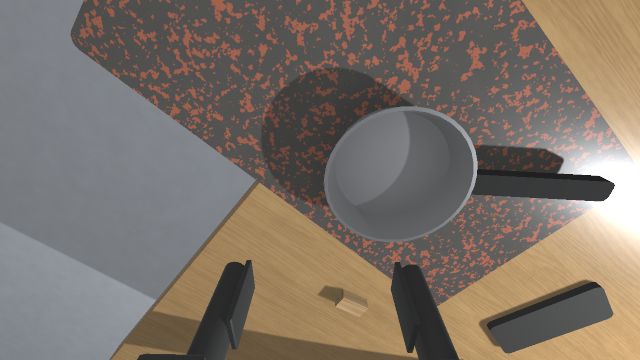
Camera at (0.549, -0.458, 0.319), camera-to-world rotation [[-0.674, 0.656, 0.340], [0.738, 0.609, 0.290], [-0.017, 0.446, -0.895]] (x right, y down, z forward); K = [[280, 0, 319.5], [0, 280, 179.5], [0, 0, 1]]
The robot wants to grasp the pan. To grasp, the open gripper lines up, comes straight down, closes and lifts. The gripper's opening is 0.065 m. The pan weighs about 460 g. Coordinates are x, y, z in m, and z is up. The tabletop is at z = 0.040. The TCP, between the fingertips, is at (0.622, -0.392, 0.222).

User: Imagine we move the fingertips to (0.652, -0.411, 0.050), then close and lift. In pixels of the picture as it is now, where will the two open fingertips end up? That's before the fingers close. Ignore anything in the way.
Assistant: (259, 156) and (322, 157)

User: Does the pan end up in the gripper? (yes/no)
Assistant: no
